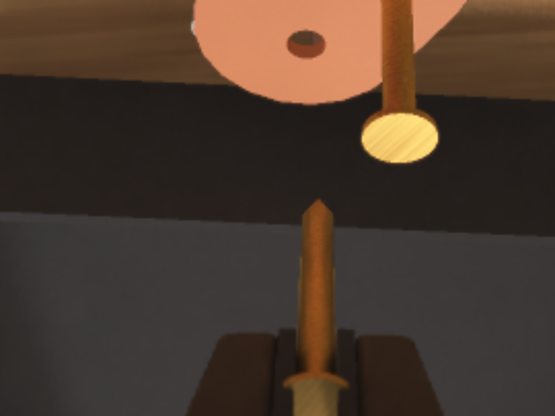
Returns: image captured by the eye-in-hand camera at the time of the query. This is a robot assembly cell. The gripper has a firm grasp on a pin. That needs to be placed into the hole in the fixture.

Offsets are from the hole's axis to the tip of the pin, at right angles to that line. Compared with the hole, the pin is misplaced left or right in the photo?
Right
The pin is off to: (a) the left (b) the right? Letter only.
b
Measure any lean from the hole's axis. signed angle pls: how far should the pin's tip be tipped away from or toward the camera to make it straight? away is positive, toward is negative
-30°
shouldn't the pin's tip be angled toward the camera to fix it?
yes
